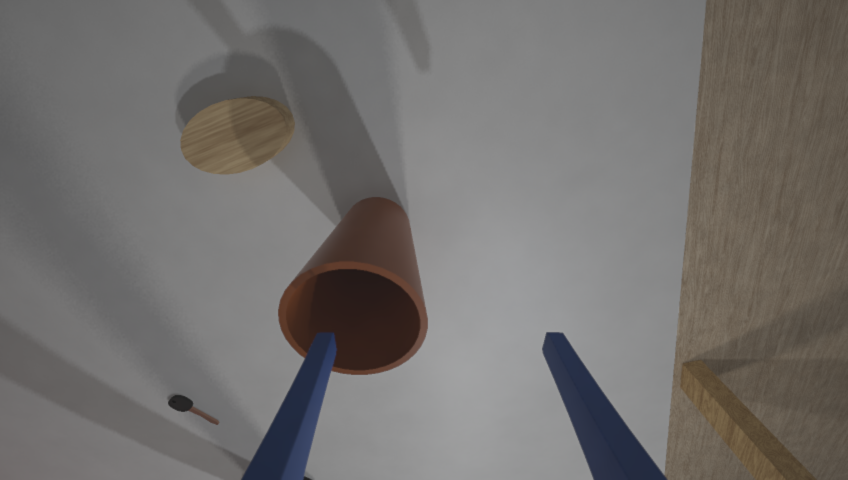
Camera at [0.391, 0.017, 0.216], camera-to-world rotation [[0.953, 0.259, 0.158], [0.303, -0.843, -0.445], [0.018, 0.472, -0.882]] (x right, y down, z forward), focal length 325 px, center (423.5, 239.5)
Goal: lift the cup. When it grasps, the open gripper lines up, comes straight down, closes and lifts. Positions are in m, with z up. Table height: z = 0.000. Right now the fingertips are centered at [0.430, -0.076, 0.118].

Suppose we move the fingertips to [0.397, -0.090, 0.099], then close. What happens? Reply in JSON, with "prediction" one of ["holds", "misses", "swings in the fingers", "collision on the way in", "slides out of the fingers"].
{"prediction": "holds"}
